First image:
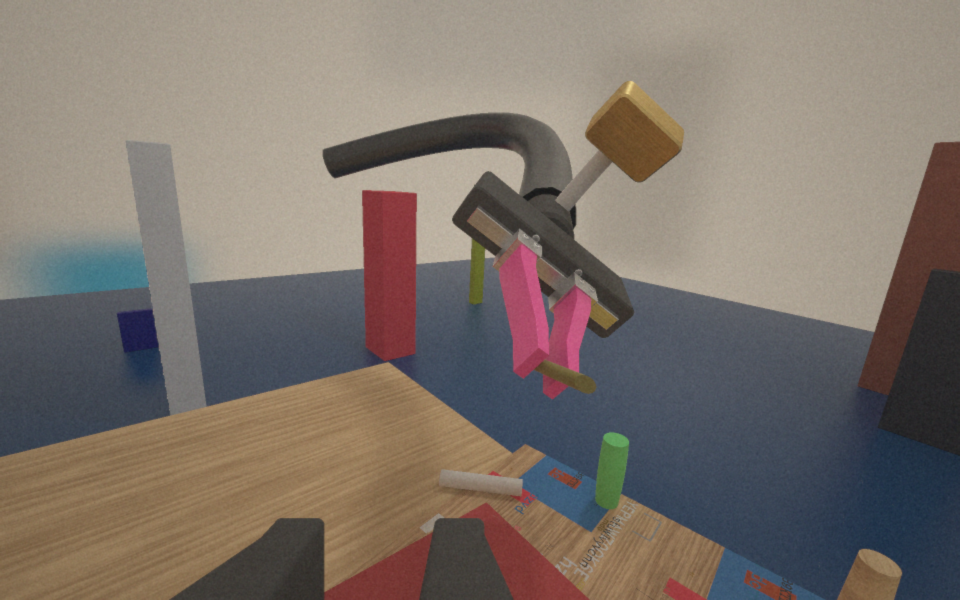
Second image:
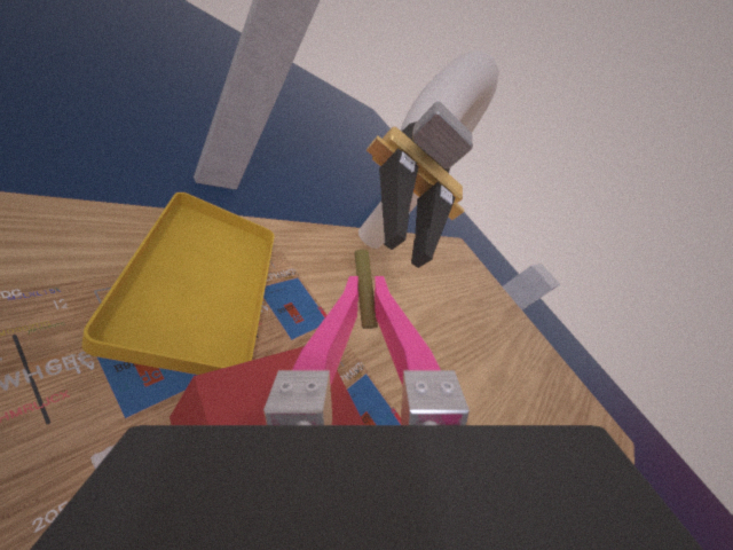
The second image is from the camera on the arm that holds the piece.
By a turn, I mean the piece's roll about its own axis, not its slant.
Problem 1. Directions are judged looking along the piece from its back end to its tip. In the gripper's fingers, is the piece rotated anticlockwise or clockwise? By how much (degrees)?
clockwise, 8°
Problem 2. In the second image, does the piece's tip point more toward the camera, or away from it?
away
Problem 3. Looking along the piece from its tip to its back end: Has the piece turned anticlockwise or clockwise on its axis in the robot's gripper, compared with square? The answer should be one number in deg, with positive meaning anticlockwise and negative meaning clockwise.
8
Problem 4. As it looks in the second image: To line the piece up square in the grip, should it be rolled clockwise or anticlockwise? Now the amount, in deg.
anticlockwise, 8°
